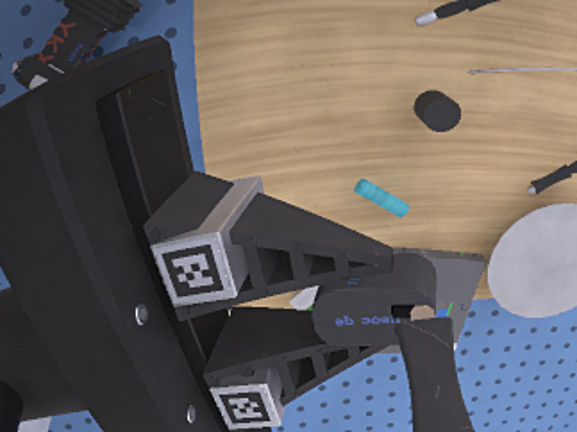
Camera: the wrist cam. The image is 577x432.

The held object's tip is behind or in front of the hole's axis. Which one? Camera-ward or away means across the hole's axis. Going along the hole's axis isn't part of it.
in front
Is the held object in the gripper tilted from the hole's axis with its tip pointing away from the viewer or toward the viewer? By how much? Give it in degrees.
10 degrees toward
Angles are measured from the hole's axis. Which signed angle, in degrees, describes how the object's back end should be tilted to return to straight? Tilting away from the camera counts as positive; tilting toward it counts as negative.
-10°
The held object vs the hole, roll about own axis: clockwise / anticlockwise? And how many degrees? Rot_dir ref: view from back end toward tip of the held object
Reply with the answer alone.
0 degrees
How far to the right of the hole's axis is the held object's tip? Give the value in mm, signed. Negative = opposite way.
+3.8
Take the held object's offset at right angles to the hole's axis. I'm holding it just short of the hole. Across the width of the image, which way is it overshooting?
To the right.
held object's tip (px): (420,308)
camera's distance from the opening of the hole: 12.1 cm
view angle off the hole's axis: 37 degrees
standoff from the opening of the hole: 9.6 mm
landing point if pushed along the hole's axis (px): (422,284)
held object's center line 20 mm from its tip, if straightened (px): (417,373)
